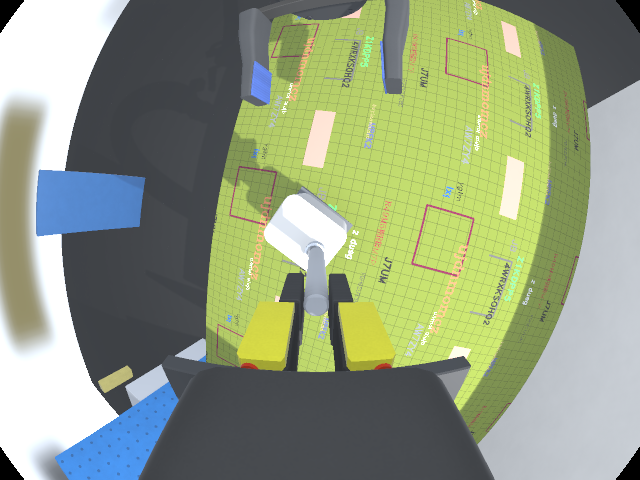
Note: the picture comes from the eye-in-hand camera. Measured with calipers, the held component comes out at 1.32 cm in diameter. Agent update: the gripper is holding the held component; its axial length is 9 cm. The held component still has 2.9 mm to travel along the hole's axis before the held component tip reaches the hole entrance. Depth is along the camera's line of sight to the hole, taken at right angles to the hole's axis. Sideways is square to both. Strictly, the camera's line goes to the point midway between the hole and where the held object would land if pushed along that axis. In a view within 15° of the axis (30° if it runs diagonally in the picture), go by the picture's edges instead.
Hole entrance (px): (314, 253)
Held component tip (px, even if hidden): (316, 254)
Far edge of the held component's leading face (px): (314, 259)
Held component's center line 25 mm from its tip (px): (316, 264)
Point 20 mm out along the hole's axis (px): (311, 260)
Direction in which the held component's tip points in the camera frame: [-0.01, -0.24, 0.97]
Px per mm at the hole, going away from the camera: 1.1
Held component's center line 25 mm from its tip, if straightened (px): (312, 263)
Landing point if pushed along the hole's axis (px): (316, 253)

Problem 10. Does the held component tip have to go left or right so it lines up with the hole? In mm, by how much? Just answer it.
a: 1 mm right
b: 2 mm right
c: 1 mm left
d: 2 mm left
d
